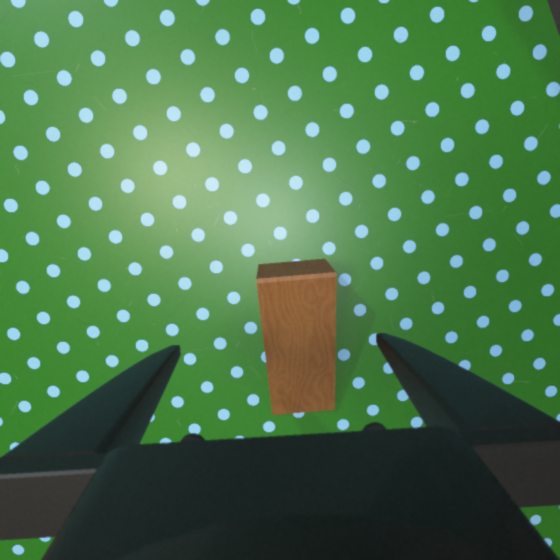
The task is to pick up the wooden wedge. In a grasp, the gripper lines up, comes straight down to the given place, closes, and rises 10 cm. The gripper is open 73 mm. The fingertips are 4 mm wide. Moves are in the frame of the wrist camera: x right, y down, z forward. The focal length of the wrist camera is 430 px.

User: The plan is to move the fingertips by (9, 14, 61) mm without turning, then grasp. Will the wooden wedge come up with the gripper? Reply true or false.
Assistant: true

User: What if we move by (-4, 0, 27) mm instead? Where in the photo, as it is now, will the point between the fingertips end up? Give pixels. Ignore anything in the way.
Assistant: (270, 334)

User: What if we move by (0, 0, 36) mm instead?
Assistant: (278, 332)
